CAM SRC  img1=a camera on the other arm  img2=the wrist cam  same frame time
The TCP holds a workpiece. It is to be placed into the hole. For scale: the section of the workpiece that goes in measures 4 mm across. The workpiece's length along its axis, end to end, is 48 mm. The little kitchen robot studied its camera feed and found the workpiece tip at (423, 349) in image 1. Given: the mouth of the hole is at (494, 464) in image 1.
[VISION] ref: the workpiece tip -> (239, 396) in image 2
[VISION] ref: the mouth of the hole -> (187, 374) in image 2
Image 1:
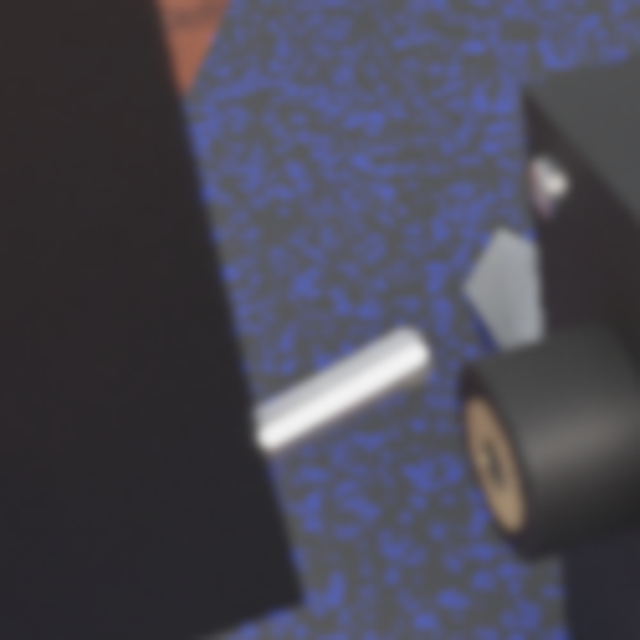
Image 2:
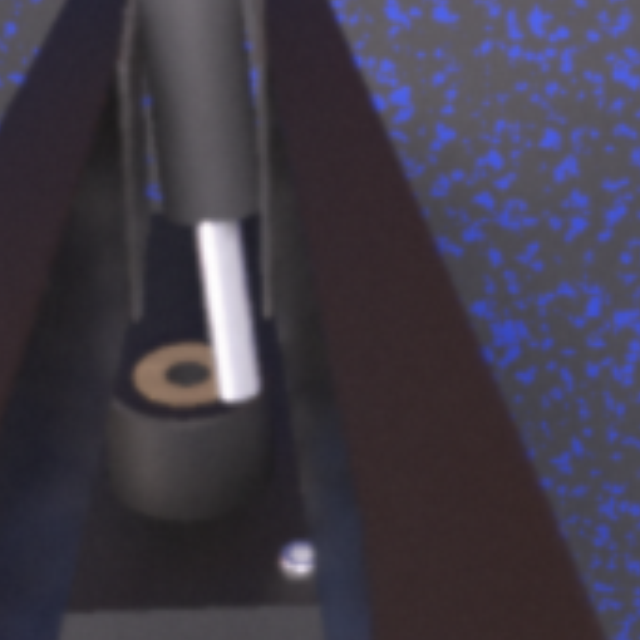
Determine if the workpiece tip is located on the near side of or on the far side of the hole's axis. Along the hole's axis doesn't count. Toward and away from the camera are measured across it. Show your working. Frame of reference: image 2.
Image 2: tip at (239, 396), hole at (187, 374)
Image 1: tip at (423, 349), hole at (494, 464)
Let g be the gap along the axis, d the offset away from image 2's camera, and s the offset to the right in image 2
s ≈ 4.8 mm
In image 2 it looks -2.2 mm out along the axis: 0.84 g + 0.54 d - 0.01 s = -2.2
In image 1 it looks -9.7 mm across the axis (down is positive): 0.79 d - 0.61 s = -9.7
Solving: g = 2.9 mm, d = -8.6 mm
Answer: Near side
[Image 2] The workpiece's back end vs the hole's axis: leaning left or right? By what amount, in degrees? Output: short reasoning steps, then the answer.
Tip at (239, 396)
30 mm back along its center line: (198, 79)
If it were straight, that would be at (228, 99)
The difference has a component of 28.3 px left
At about 11.27 px/mm, that's 28.3 / 11.27 = 2.5 mm
Its back end leans asin(2.5 / 30) = 5° that way, so its tip points right
Answer: 5° left
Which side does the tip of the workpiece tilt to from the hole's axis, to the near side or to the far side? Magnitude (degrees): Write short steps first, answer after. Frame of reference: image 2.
If it were straight, the workpiece would be seen about 57° from end-on
It's seen about 68° from end-on
Its back end leans 68 - 57 = 11° to the far side, so its tip points to the near side
Answer: 11° to the near side
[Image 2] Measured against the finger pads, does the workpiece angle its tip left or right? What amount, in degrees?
5° right
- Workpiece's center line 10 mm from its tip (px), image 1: (308, 414)
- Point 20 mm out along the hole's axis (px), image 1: (247, 544)
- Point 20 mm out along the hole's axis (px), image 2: (179, 187)
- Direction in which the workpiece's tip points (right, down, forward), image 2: [0.12, 0.99, 0.12]
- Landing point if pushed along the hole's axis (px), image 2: (240, 423)
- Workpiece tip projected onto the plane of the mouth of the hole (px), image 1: (459, 338)
